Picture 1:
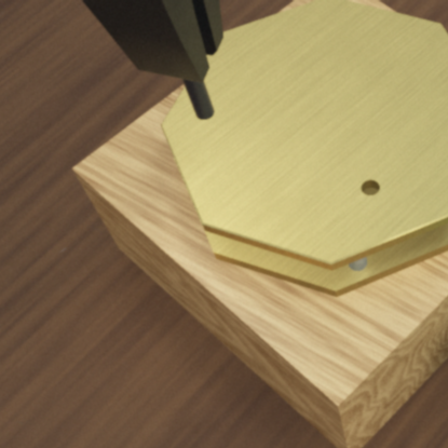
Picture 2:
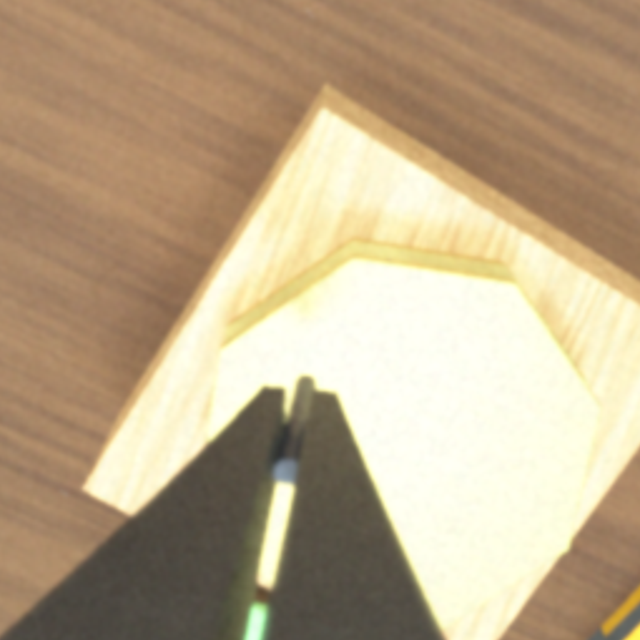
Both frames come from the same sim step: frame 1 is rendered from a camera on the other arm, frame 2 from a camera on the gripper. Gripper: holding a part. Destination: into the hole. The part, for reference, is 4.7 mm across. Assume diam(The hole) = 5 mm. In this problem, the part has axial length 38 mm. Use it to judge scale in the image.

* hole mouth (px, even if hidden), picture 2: (304, 517)
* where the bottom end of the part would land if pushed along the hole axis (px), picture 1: (221, 162)
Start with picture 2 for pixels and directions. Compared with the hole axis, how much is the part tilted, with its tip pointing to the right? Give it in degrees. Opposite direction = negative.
2
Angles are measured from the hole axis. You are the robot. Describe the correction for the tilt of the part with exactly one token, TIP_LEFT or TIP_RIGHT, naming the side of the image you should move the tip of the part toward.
TIP_LEFT
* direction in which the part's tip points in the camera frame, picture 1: [0.03, 0.45, 0.89]
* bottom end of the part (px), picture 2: (306, 384)
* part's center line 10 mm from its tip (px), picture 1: (195, 86)
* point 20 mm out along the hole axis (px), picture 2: (301, 565)
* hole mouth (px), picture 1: (370, 187)
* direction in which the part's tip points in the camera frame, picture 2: [0.00, -0.23, 0.97]
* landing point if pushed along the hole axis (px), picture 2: (309, 347)
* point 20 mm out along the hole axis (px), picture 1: (366, 140)
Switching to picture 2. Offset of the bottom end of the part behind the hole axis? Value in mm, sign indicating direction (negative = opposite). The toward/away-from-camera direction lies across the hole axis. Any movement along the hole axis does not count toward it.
-40.8
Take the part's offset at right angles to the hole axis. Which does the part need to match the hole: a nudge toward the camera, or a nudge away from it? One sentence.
It needs a nudge away from the camera.
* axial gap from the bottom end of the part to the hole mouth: 20.6 mm
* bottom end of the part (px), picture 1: (205, 112)
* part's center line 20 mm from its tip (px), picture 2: (297, 426)
